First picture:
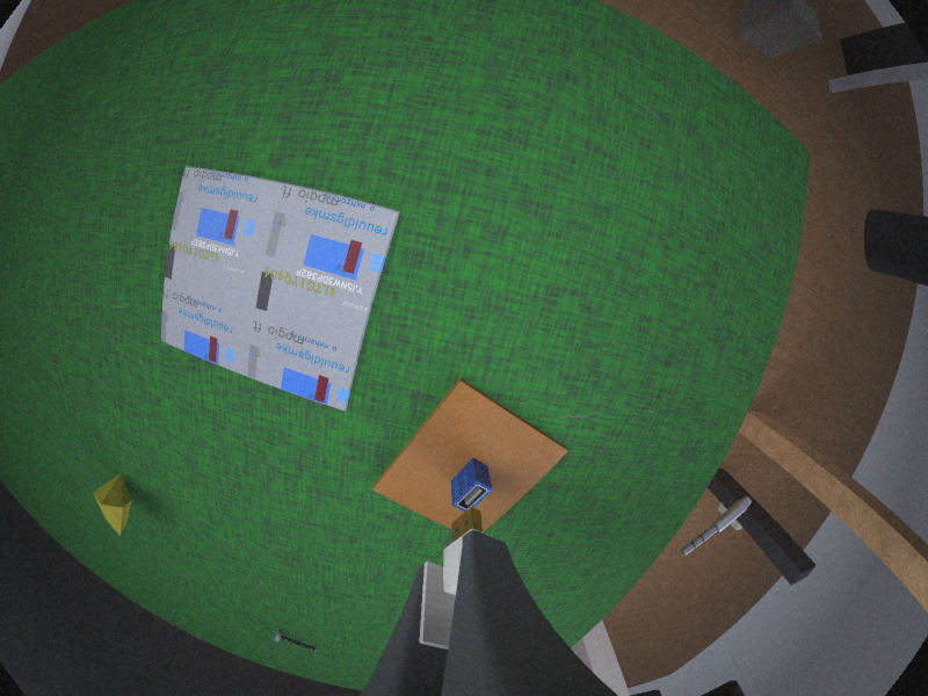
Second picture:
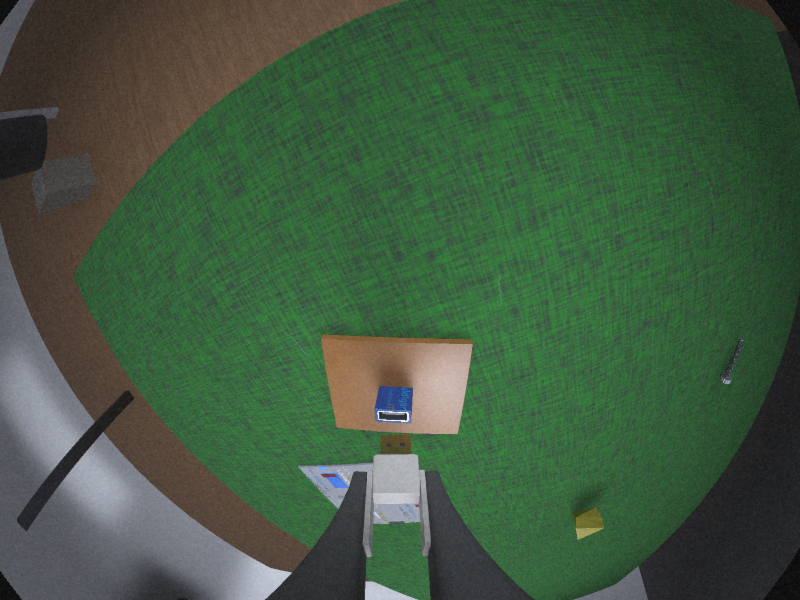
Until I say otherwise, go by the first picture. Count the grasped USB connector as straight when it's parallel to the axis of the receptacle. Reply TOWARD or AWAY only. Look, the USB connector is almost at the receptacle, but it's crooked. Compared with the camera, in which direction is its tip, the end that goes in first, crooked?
TOWARD

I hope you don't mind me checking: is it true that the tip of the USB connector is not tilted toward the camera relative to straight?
No

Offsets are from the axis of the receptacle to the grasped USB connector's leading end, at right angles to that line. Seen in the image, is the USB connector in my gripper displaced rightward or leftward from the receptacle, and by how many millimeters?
Leftward, 3 mm

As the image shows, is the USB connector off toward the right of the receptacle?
No
